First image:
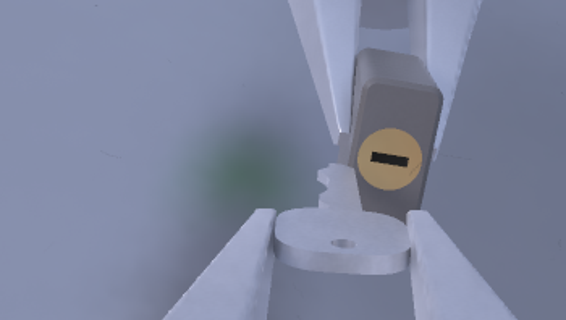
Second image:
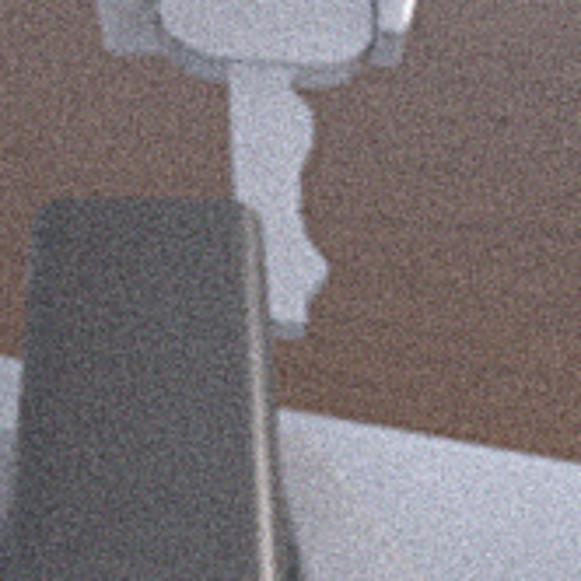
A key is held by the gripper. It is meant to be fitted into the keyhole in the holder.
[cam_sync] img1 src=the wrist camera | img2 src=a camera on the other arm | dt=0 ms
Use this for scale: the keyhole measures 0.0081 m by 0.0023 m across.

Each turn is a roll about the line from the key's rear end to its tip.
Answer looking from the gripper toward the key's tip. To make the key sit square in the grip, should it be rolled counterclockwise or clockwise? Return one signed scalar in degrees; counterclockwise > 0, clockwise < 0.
4
